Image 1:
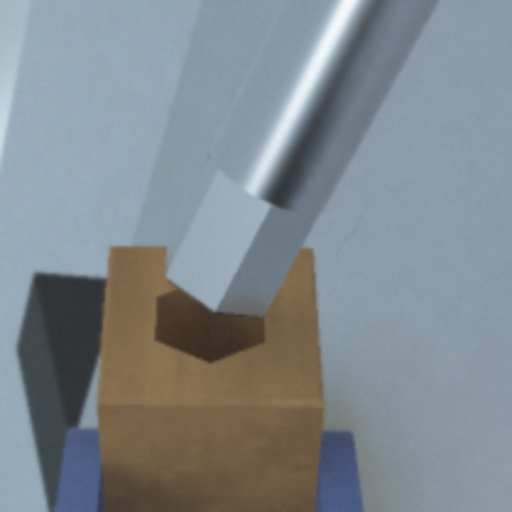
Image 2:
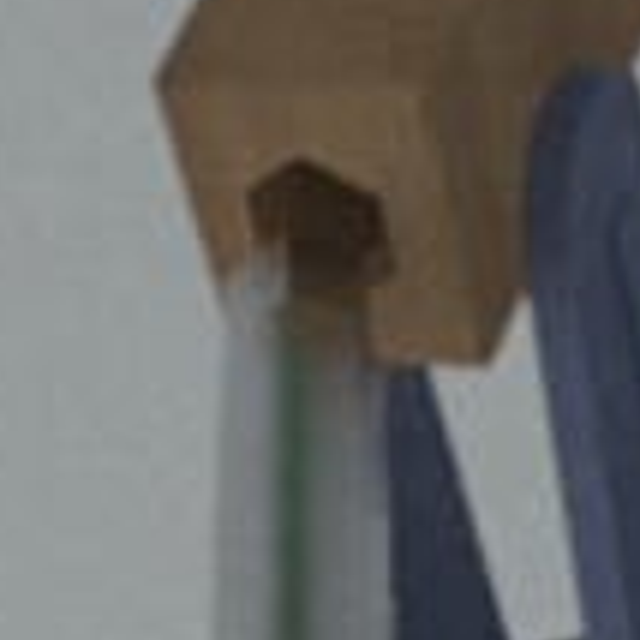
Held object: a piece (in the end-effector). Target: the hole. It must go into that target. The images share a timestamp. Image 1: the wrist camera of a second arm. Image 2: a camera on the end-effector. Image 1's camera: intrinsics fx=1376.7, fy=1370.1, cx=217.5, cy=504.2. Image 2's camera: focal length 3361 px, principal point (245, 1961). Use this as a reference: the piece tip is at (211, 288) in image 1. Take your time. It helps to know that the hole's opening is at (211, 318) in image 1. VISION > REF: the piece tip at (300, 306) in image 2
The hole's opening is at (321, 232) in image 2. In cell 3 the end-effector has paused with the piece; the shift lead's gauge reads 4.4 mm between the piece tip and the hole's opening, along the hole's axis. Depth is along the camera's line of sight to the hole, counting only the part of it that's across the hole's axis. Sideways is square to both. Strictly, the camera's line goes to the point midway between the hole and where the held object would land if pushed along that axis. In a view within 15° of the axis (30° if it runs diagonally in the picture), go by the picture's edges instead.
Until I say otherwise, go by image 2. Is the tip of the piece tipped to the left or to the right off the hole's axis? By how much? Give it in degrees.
Left, 11.5 degrees

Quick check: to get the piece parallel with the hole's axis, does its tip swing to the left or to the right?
Right

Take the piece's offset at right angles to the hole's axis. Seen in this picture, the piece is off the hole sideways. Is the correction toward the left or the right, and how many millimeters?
Toward the left, 0.9 mm

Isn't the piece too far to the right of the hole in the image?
Yes

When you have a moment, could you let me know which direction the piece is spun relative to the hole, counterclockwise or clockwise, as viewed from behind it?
Clockwise

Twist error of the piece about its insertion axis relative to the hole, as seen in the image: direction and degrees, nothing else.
clockwise 2.2°

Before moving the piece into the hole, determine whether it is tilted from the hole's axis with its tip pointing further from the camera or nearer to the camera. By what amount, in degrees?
Further, 26.1 degrees

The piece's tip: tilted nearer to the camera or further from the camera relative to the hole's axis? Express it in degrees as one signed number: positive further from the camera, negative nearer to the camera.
26.1

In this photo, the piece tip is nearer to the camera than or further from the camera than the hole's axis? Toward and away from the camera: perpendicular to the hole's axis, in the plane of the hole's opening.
Further

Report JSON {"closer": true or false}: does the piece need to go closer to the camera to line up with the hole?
{"closer": true}
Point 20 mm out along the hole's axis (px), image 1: (212, 105)
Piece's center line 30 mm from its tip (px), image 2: (300, 555)
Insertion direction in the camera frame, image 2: [0.37, -0.87, 0.33]
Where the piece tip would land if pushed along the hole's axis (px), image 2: (327, 253)
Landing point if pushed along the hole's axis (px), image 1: (210, 330)

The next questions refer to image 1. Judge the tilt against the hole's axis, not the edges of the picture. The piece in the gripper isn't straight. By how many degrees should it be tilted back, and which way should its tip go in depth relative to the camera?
14.5°, tip away from the camera

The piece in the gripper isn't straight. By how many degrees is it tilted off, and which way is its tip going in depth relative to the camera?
14.5°, tip toward the camera
